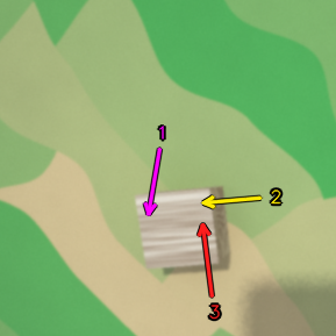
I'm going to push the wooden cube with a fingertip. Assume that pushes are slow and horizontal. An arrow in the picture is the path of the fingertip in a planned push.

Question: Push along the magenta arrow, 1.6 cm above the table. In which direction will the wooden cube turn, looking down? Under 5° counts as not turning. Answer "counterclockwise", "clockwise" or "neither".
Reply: counterclockwise

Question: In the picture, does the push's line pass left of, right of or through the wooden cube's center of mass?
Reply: Left of it

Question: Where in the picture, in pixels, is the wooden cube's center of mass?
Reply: [186, 225]
